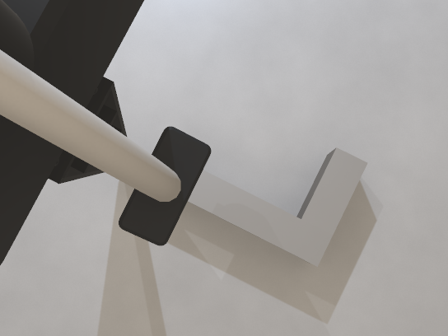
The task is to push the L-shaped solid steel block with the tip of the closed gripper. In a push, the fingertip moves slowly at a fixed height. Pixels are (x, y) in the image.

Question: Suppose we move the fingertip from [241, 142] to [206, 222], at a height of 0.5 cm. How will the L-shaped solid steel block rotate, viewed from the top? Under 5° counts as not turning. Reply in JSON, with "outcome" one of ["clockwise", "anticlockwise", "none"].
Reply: {"outcome": "anticlockwise"}
